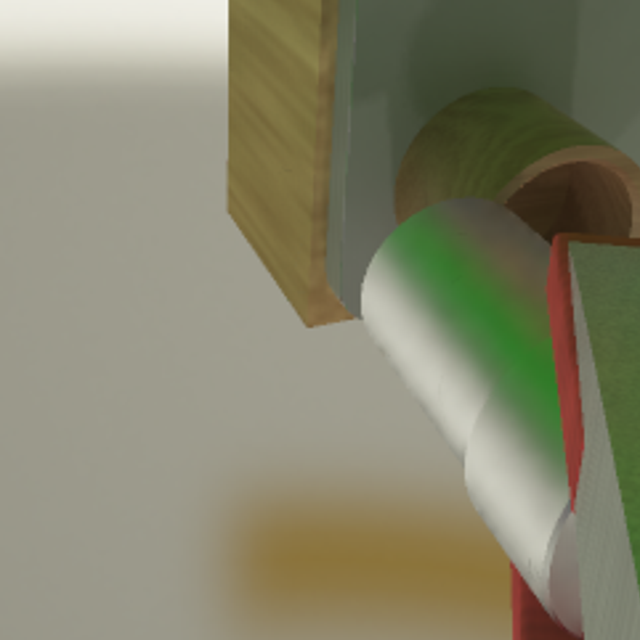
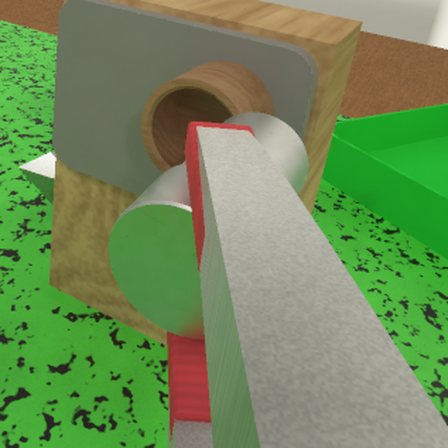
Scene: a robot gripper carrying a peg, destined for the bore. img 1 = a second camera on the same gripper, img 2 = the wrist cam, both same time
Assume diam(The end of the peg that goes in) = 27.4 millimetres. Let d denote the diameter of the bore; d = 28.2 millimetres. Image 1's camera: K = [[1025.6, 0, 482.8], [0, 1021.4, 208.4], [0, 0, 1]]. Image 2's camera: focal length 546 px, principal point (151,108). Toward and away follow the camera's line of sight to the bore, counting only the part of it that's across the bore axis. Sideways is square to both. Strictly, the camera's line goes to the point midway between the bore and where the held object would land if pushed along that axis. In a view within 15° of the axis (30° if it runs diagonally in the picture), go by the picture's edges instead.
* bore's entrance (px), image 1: (563,247)
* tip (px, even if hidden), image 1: (444,278)
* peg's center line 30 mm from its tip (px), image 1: (548,390)
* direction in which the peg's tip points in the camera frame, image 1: [-0.45, -0.41, 0.79]
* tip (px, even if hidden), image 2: (259,156)
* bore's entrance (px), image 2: (191,135)
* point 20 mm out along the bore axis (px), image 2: (159,160)
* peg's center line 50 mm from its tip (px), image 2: (187,256)
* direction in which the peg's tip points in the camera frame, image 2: [0.45, -0.33, 0.83]
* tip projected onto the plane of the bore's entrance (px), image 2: (260,155)
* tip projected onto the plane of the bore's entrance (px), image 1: (442,275)
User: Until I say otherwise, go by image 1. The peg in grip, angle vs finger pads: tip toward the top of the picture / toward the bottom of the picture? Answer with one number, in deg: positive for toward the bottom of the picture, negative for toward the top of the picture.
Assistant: 0
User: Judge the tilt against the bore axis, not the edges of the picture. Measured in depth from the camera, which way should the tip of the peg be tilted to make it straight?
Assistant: Toward the camera
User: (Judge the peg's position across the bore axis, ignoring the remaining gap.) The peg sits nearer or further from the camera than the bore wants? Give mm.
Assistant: Nearer, 14 mm.
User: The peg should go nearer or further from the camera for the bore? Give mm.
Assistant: Further, 14 mm.
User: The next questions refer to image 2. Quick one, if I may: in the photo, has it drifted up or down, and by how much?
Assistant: Down, 17 mm
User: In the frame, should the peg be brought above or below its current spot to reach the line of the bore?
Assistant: Above
